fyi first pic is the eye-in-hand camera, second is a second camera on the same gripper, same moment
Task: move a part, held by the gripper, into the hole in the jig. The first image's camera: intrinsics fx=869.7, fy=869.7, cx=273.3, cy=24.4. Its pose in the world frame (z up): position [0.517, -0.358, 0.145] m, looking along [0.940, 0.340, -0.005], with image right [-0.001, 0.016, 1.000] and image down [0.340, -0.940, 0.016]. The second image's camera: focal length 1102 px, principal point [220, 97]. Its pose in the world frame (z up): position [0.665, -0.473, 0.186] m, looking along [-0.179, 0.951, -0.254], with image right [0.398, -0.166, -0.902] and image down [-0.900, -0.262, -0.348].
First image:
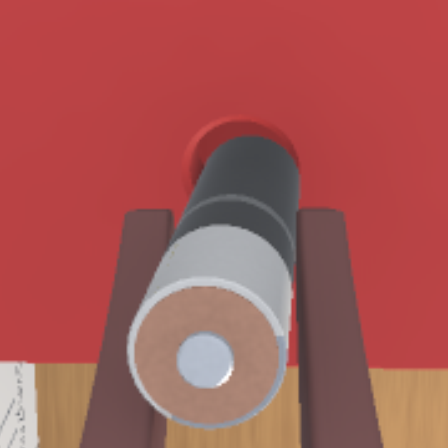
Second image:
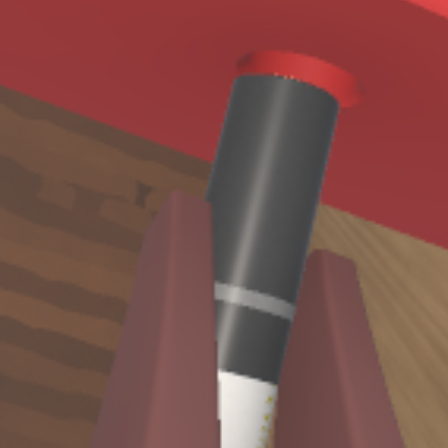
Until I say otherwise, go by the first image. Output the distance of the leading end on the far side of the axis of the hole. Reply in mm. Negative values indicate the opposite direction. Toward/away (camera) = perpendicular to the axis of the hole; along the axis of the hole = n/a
0.5
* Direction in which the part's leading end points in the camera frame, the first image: [0.05, -0.13, 0.99]

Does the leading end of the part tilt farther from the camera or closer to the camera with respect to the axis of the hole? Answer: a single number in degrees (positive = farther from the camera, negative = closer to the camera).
3.4

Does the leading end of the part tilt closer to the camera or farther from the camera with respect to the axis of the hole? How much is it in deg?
Farther, 3.4°
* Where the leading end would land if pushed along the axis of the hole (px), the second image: [291, 75]

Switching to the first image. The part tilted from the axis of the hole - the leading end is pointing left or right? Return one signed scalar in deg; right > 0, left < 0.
3.0
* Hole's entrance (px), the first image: [240, 172]
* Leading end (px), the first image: [251, 182]
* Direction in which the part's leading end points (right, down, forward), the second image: [0.23, -0.94, 0.26]

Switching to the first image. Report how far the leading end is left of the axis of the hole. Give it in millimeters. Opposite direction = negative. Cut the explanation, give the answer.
-1.7

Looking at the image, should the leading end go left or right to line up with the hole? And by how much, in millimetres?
Left, 1.7 mm
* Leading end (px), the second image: [287, 91]
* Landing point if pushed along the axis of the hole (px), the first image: [251, 176]
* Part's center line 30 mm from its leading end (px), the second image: [233, 318]
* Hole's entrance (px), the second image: [300, 80]
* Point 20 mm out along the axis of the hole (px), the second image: [263, 223]
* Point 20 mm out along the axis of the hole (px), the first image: [233, 229]
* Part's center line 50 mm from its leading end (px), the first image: [206, 356]

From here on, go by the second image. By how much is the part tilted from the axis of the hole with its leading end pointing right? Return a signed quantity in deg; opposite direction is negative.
-1.3

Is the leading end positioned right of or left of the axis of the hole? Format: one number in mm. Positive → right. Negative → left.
-1.3

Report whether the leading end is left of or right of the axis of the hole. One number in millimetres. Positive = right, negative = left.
-1.3
